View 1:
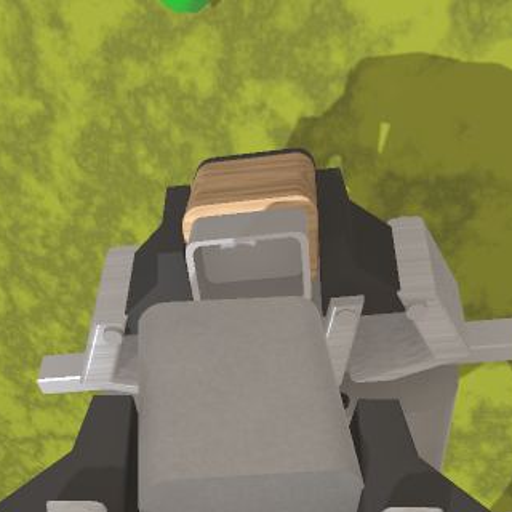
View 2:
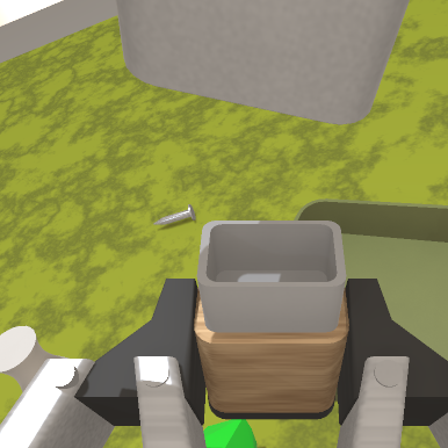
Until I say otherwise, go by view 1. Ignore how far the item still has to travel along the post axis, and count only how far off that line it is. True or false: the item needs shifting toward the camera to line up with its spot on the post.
False
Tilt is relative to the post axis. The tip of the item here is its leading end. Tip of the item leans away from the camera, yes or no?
No
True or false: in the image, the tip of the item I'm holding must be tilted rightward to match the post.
True
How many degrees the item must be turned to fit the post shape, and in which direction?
8° counterclockwise
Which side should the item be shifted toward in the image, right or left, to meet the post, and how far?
Right, 2.1 mm
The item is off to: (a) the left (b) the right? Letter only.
a
